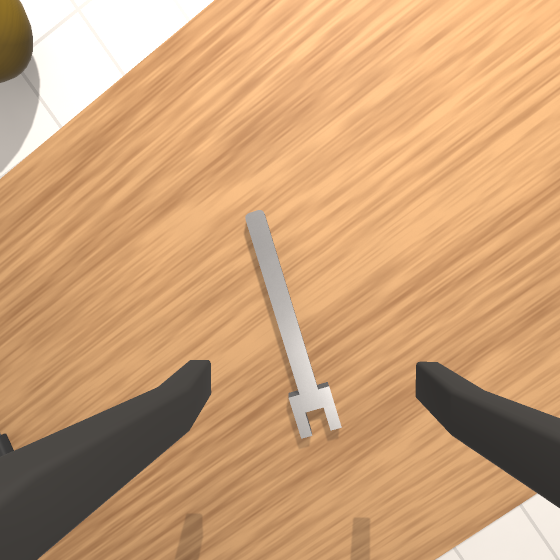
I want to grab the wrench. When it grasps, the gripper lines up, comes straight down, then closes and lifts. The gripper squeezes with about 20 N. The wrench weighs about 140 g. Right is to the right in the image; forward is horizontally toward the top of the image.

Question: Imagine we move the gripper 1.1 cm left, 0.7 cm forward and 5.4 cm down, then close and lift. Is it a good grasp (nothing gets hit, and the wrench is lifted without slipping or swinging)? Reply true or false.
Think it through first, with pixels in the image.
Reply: Open fingertips: (216, 333) and (360, 334)
Their height above the table: 2.8 cm
Way in: clear.
Between the pads: nothing. They close 2.0 cm short of it.
Answer: false

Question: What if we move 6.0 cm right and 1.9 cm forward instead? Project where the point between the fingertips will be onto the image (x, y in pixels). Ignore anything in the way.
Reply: (454, 336)

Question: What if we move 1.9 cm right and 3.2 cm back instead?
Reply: (355, 452)

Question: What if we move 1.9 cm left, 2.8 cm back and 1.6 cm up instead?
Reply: (266, 467)

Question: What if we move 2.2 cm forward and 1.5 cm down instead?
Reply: (310, 322)

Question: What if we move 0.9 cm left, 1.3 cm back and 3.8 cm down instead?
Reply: (290, 375)

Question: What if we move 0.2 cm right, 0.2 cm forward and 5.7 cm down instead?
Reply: (307, 340)

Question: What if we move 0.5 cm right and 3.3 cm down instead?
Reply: (317, 355)
